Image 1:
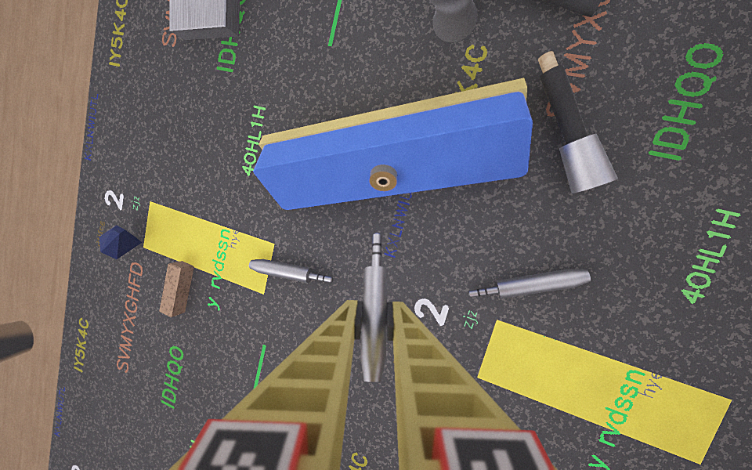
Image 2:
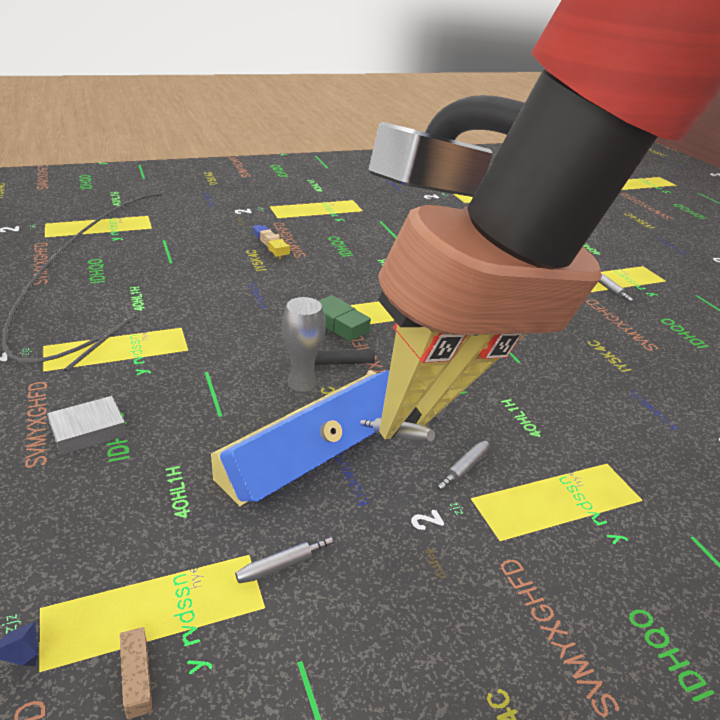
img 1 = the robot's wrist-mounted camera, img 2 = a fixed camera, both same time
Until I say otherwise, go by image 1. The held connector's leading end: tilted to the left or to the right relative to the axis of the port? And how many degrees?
3.7 deg left
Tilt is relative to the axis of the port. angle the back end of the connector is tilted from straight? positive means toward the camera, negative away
-13.4°
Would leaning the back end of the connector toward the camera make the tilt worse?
No
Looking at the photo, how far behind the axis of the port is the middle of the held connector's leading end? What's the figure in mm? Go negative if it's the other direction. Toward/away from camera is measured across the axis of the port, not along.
-2
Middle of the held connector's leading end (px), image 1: [377, 234]
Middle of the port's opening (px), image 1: [383, 181]
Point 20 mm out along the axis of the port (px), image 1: [379, 216]
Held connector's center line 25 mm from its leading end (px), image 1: [375, 299]
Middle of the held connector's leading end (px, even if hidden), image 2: [362, 422]
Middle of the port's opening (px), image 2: [333, 431]
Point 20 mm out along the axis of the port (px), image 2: [352, 427]
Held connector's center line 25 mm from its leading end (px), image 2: [393, 428]
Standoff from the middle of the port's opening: 30 mm
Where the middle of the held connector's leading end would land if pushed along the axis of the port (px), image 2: [332, 428]
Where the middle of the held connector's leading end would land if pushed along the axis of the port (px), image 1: [382, 179]
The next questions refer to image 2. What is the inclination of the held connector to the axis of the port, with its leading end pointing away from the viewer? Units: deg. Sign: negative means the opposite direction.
-2.6
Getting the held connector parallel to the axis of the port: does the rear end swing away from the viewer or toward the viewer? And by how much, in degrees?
2.6 deg toward
